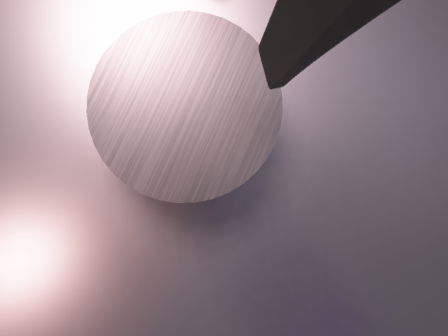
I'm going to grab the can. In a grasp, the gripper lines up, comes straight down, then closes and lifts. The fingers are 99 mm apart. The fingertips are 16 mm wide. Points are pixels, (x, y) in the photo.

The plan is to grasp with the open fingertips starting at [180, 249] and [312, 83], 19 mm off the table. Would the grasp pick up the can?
No.
